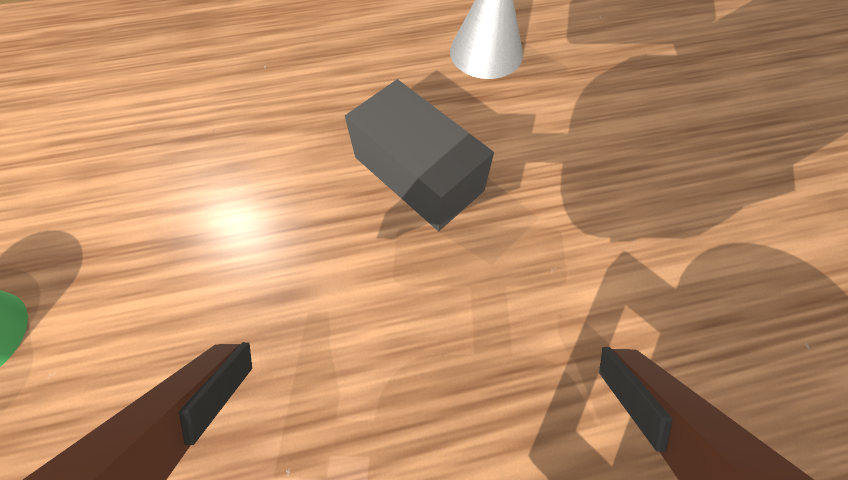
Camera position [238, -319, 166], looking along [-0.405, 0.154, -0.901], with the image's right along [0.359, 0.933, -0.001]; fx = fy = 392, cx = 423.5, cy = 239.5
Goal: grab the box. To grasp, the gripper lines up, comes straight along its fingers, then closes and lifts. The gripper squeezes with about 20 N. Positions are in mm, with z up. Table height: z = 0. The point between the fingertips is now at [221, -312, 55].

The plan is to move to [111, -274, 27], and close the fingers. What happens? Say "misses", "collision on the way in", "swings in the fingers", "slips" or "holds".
slips
